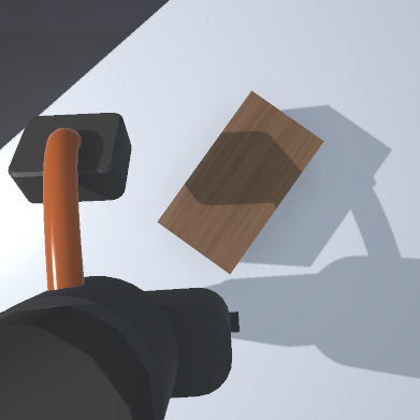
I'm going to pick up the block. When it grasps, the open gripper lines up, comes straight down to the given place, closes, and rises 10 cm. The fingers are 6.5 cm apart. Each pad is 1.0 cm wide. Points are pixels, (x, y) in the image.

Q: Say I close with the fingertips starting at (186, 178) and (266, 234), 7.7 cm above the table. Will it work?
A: No
